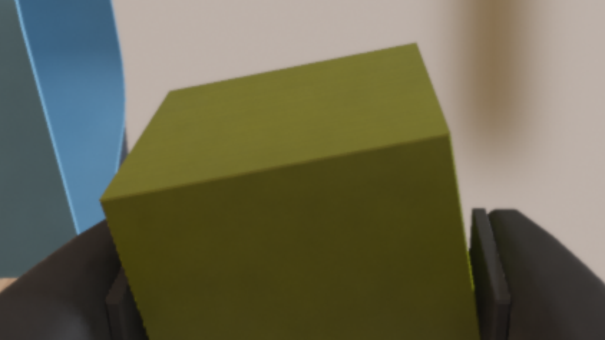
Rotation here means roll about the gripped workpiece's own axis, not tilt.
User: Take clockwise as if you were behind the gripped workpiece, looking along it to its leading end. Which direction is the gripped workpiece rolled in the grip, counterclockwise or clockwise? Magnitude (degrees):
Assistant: 11° counterclockwise
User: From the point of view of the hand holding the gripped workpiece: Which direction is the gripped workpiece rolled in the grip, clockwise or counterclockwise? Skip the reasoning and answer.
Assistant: counterclockwise
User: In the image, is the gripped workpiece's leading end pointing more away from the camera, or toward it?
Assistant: away
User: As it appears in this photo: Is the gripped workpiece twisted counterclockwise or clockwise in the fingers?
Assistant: counterclockwise
